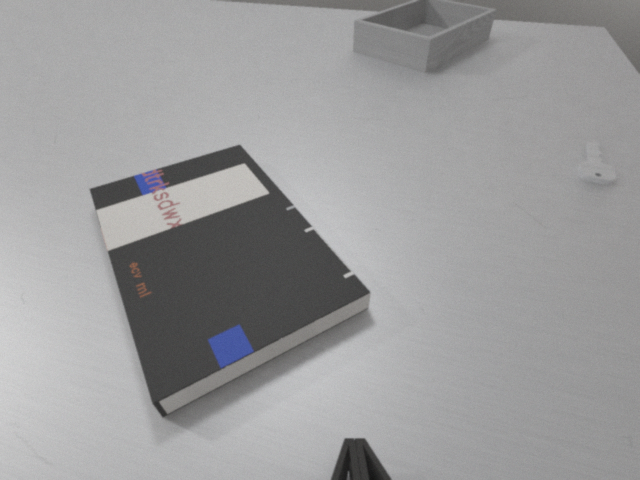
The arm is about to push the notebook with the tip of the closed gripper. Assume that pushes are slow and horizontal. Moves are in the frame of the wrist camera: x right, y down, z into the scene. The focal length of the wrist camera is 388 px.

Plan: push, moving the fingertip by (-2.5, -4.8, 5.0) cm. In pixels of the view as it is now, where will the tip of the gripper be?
(290, 284)

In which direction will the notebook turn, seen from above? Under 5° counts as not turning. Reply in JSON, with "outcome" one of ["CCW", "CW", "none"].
{"outcome": "CCW"}

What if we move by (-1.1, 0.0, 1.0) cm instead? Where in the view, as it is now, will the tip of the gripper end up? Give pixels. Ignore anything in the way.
(319, 434)
